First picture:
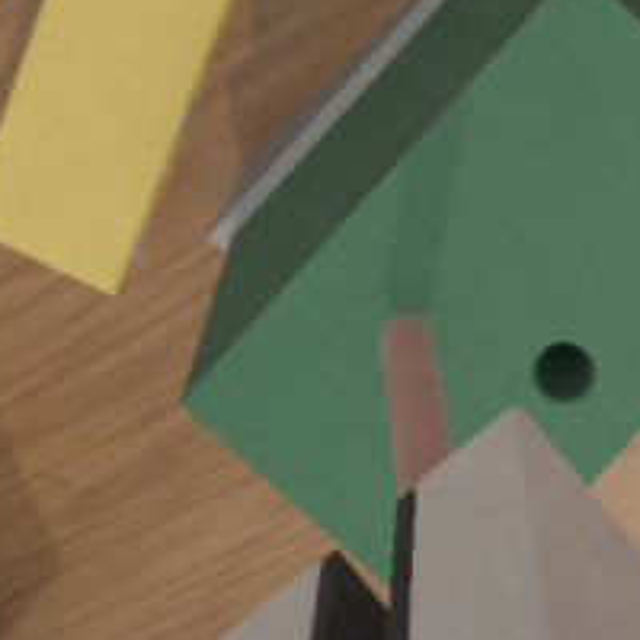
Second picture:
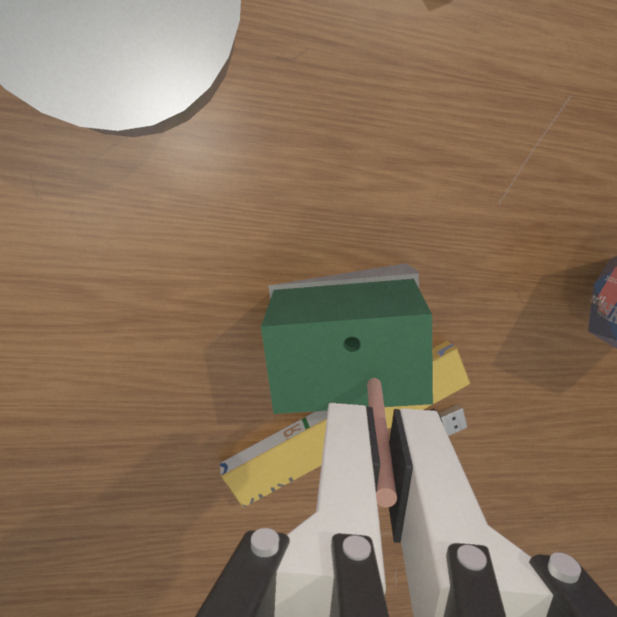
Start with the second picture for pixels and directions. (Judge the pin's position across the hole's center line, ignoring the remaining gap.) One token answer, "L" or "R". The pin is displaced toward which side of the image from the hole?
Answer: R
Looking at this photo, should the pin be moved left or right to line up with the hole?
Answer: It should be moved left.
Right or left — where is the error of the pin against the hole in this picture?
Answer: Right
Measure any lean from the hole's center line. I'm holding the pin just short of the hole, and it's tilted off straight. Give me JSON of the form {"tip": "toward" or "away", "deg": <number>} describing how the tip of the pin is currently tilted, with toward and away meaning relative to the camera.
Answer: {"tip": "away", "deg": 7}
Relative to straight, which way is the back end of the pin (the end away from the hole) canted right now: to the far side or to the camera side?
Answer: Camera side
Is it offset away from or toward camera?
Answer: Away
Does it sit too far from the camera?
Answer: Yes.
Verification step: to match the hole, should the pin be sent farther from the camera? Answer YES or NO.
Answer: NO
